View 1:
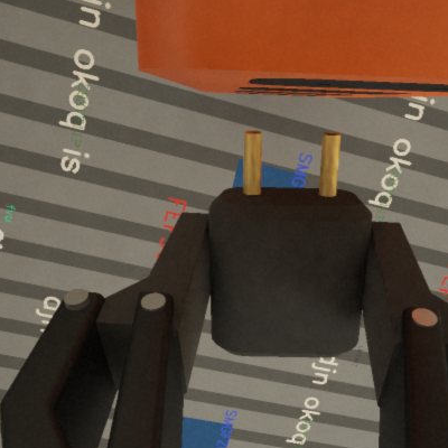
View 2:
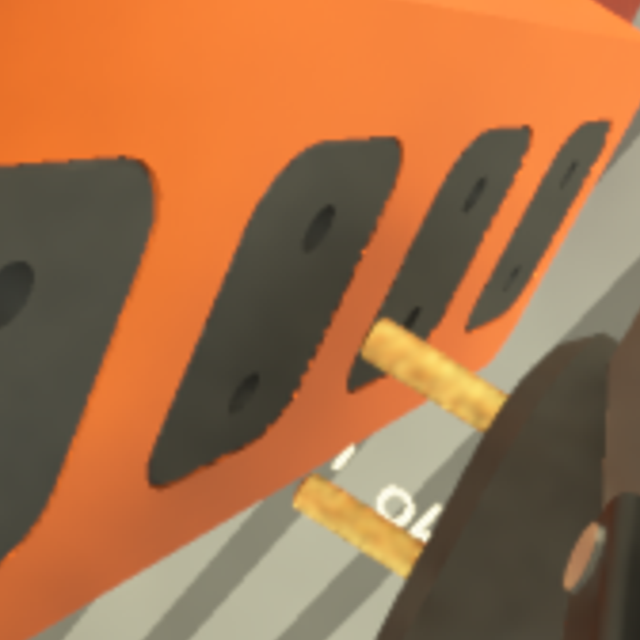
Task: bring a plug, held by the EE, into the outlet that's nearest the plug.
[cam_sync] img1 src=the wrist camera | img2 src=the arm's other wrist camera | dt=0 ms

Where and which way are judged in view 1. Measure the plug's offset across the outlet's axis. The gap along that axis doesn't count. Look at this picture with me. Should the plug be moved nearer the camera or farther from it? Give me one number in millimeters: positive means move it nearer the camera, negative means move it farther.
-0.9 mm
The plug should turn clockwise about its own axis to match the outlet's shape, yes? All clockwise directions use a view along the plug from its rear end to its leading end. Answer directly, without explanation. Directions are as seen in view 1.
yes
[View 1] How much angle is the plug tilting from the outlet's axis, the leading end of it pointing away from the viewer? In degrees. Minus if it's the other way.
-1.3
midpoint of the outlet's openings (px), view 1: [319, 91]
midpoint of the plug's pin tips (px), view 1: [292, 131]
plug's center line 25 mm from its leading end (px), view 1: [288, 231]
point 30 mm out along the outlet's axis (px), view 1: [310, 215]
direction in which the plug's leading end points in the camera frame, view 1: [0.02, -0.94, -0.35]
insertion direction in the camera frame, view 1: [0.04, -0.94, -0.33]
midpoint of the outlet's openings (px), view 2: [279, 314]
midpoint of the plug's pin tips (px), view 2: [334, 414]
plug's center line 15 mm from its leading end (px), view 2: [461, 495]
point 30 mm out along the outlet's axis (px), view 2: [533, 484]
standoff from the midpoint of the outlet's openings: 9.4 mm
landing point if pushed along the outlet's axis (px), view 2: [258, 363]
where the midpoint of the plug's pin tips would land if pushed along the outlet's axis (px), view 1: [295, 90]
